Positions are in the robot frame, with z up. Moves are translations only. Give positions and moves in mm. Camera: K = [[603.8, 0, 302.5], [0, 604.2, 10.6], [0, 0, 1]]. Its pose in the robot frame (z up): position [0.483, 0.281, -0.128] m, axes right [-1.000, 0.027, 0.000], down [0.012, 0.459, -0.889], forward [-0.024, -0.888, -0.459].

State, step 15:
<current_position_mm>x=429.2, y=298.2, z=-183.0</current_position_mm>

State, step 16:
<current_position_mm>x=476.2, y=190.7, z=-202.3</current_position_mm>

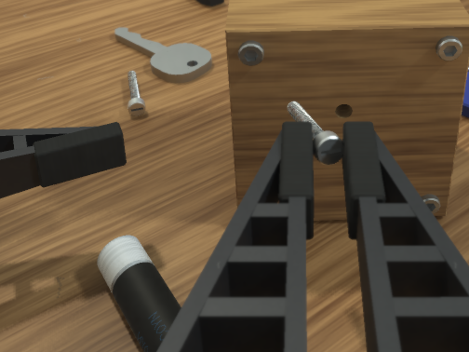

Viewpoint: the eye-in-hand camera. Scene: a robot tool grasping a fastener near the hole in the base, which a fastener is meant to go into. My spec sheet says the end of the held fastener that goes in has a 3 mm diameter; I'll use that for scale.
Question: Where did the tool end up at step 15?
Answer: x=429.2, y=298.2, z=-183.0

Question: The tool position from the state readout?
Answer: x=476.2, y=190.7, z=-202.3

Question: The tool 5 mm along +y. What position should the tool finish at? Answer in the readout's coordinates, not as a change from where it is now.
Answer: x=476.2, y=195.7, z=-202.3

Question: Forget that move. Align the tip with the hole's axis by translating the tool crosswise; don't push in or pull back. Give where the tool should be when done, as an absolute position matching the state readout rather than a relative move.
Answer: x=463.9, y=190.4, z=-211.0
